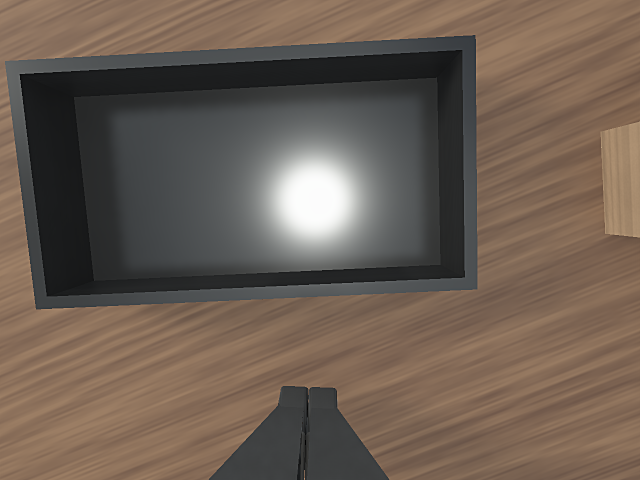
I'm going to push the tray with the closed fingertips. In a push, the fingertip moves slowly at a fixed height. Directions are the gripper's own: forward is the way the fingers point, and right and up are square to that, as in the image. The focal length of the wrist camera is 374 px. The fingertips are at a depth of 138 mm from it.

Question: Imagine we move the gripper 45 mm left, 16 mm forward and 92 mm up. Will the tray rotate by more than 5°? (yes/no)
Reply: yes
